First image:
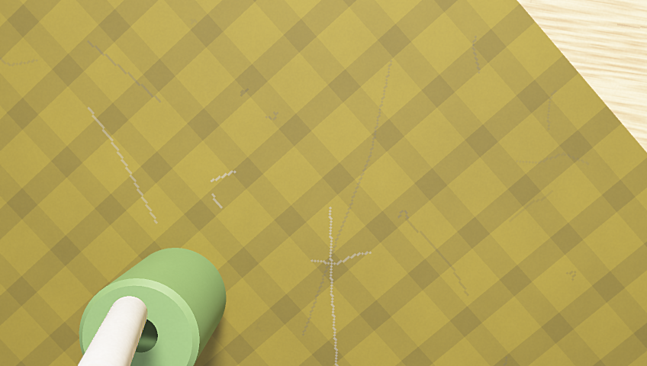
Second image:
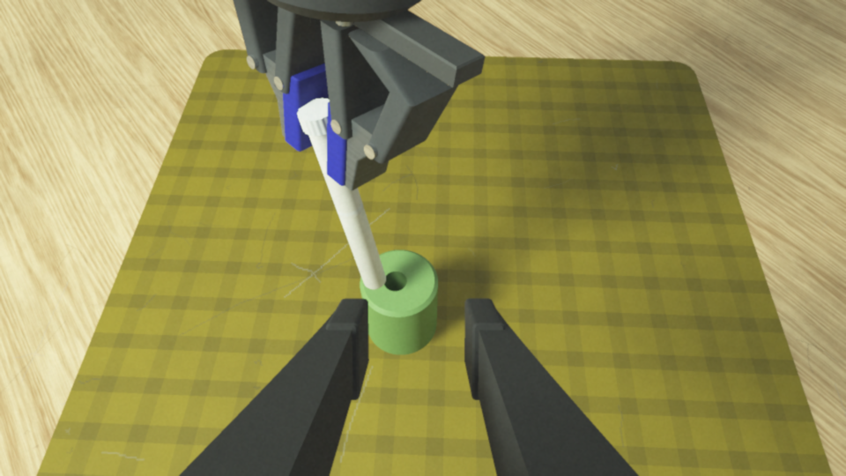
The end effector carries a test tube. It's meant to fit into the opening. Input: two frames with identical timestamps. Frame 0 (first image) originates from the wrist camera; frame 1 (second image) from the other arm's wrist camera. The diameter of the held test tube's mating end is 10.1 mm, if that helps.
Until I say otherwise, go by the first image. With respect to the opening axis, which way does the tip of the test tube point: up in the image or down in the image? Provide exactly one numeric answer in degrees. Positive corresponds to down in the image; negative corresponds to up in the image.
1

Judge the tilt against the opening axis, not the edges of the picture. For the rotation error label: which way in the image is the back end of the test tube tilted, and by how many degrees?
Right, 12°

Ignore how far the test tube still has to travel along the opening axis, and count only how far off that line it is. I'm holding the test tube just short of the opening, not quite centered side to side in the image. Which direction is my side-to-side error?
Rightward.

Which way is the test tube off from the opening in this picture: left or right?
right

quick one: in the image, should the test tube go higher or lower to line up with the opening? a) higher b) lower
b

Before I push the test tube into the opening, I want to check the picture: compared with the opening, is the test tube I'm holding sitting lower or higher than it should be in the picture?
higher

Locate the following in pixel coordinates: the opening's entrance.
(139,335)

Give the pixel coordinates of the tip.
(129,313)

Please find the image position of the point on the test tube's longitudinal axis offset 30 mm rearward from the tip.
(110,354)

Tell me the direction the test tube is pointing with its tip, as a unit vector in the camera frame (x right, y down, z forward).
[-0.16, -0.09, 0.98]

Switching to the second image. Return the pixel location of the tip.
(375,281)

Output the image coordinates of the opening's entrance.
(395,281)

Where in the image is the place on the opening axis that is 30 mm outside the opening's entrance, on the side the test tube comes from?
(392,244)

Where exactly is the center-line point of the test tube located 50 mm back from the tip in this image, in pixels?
(347,199)

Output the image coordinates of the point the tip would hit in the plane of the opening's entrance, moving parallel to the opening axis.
(377,293)

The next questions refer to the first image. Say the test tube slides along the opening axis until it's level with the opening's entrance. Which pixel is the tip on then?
(142,300)

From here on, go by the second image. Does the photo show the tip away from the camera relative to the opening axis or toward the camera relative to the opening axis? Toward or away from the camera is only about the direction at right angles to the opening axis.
toward
